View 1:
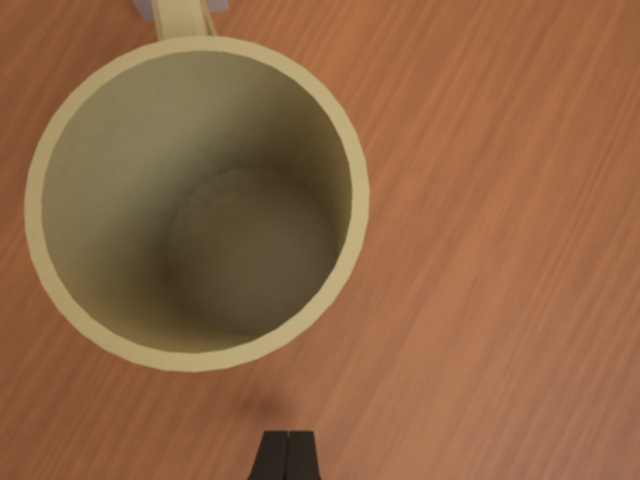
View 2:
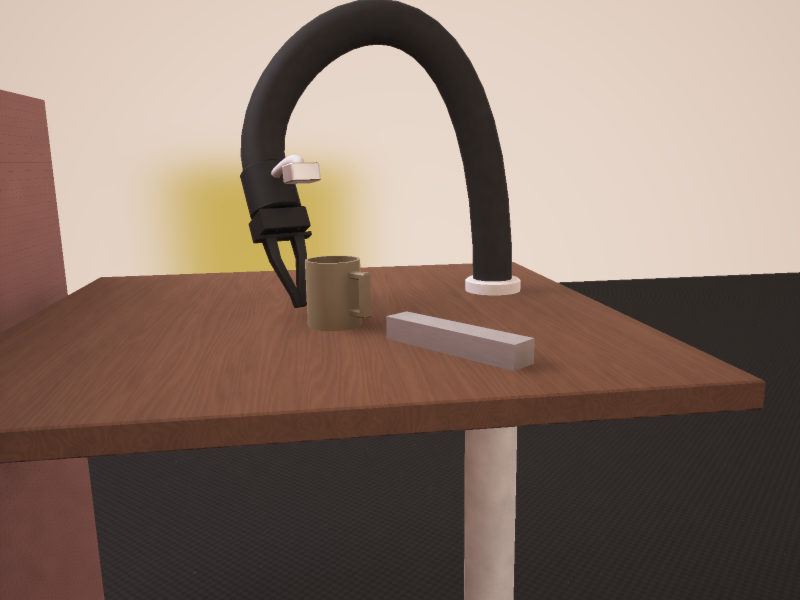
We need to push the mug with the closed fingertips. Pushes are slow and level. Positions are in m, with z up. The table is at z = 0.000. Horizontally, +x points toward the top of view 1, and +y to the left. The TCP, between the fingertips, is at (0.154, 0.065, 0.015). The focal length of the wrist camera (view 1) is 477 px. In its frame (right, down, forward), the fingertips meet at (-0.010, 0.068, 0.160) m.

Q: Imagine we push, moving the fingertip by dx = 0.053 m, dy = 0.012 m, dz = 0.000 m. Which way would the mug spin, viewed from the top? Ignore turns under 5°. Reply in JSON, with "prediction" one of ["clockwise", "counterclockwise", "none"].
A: {"prediction": "none"}

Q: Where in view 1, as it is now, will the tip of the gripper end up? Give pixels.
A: (256, 286)

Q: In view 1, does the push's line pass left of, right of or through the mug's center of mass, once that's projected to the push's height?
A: Through it
